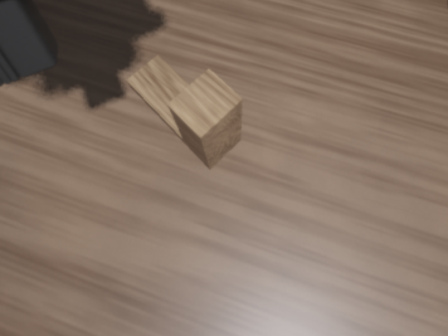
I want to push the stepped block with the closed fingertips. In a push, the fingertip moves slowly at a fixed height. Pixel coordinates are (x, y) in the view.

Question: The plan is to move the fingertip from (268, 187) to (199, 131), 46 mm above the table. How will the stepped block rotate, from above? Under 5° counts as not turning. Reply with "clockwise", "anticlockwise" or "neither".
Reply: clockwise
